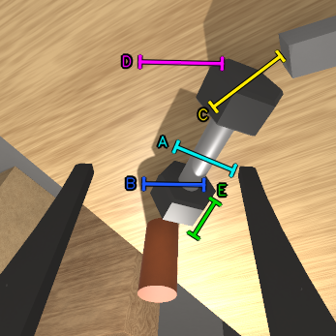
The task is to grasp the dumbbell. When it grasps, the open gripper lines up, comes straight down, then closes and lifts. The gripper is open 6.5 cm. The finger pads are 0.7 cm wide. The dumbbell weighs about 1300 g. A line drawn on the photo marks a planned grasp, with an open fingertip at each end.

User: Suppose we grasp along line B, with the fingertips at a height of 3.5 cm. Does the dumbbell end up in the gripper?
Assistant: No
